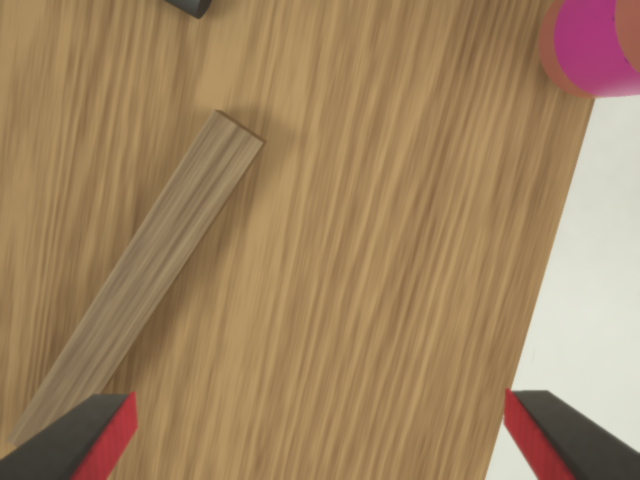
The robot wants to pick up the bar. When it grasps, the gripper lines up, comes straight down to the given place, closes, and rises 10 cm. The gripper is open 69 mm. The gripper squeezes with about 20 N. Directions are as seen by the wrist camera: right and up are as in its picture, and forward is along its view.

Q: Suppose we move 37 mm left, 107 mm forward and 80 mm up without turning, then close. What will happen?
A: It slips out as the fingers close.

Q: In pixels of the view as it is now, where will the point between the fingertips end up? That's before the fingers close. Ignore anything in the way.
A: (219, 107)
